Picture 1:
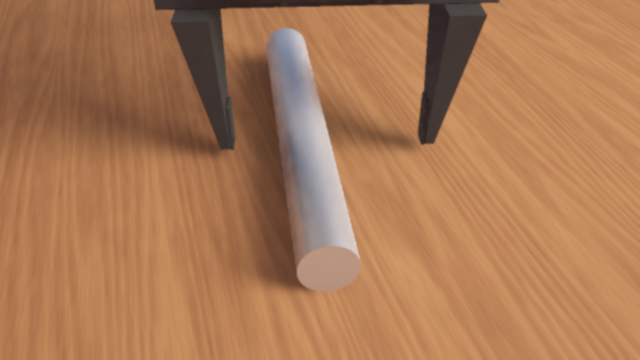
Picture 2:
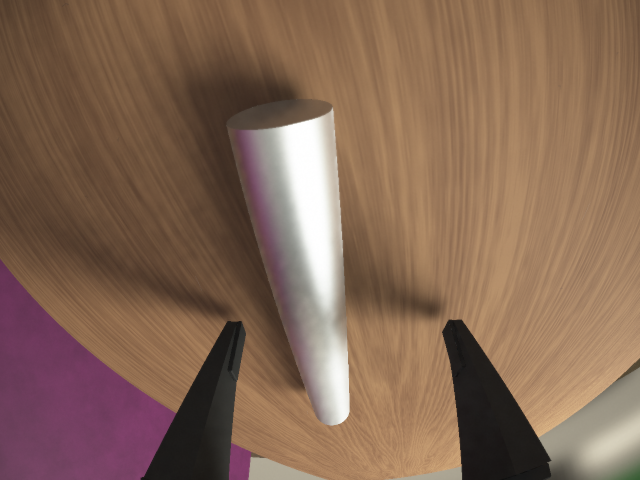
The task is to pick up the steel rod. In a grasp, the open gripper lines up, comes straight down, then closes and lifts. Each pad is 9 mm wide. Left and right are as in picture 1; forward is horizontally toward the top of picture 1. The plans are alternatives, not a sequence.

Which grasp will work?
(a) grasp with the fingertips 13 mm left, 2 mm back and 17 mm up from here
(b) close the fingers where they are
(b)
